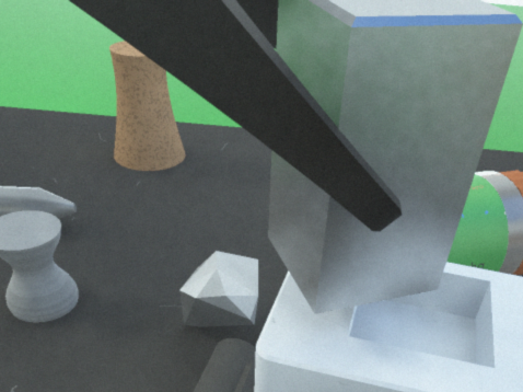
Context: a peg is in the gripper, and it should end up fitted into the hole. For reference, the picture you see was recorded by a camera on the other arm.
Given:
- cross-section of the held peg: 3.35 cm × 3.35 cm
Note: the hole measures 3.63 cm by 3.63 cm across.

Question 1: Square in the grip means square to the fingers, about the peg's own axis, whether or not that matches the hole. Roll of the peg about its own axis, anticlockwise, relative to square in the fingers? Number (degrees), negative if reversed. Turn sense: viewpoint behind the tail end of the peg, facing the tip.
+26.1
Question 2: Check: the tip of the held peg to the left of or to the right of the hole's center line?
Left
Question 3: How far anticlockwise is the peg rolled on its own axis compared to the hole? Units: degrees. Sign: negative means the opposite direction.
+34.7
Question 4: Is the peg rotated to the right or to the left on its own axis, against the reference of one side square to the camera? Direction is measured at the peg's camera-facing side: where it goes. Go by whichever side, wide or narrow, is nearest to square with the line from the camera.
Right
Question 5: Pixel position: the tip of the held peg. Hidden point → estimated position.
(348, 265)
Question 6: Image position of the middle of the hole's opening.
(424, 306)
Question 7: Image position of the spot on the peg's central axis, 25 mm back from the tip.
(363, 177)
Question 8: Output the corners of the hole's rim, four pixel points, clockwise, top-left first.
(367, 256), (490, 281), (494, 368), (347, 335)
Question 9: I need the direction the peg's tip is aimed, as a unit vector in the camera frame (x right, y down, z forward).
[-0.07, 0.74, 0.67]
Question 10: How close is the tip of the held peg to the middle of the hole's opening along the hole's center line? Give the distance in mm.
8.9 mm
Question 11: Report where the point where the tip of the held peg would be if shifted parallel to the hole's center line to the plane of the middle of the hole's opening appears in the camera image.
(343, 292)
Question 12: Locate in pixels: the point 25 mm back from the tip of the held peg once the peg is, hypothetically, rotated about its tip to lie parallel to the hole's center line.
(363, 177)
